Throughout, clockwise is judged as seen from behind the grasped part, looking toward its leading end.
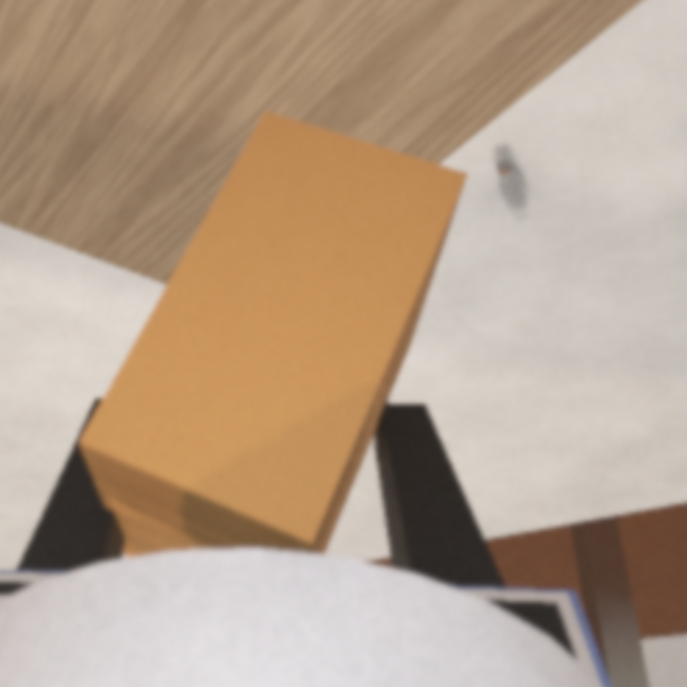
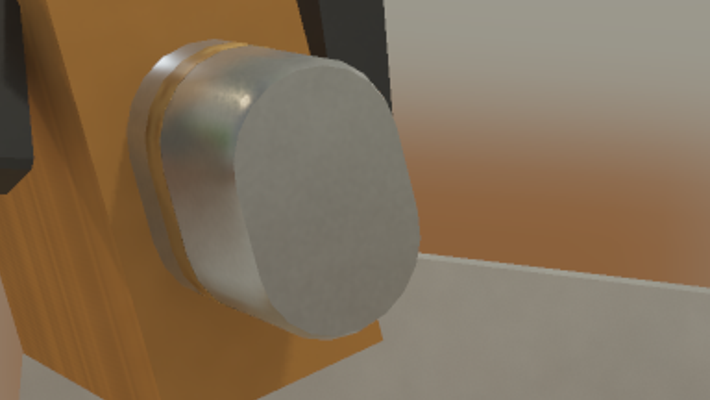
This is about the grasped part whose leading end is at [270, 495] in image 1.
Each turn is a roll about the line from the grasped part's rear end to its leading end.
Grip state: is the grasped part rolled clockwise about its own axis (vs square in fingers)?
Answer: Yes
